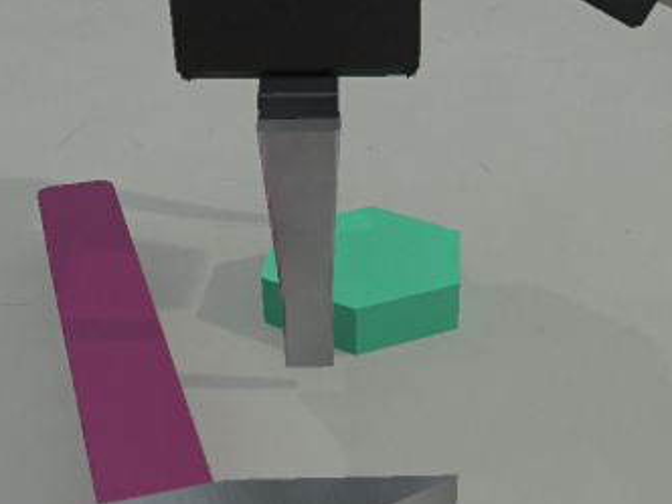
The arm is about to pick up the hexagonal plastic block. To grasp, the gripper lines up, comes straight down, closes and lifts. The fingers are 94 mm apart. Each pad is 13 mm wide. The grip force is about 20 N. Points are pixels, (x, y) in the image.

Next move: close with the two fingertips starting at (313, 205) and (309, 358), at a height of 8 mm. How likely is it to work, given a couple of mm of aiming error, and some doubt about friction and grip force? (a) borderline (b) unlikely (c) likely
a
